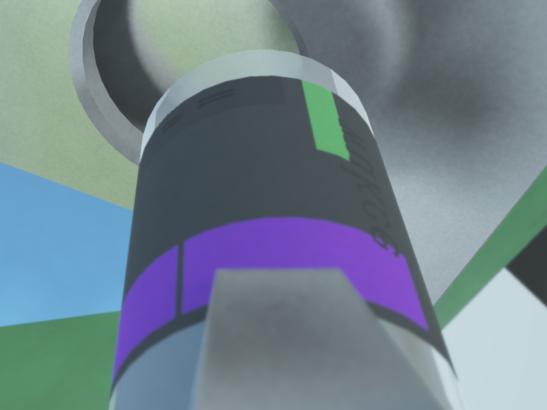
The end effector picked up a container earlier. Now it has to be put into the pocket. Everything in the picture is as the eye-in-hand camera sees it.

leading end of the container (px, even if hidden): (254,152)
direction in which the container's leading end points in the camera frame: [0.03, -0.69, 0.72]
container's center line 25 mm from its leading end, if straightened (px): (215,252)
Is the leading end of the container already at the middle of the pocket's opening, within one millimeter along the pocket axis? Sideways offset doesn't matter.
no
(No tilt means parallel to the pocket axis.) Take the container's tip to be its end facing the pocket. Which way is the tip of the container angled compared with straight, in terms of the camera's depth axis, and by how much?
Away from the camera, 9°
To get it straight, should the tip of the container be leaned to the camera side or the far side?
Lean it 9° to the camera side.
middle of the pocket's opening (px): (186,84)
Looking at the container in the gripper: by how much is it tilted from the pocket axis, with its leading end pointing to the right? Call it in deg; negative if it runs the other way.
-14
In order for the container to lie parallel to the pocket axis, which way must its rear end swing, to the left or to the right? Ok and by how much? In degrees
left, 14 deg
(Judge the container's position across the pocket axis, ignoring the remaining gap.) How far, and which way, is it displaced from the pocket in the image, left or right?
16.1 mm right
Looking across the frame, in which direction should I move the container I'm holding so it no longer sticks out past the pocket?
To the left.
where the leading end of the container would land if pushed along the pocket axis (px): (274,100)
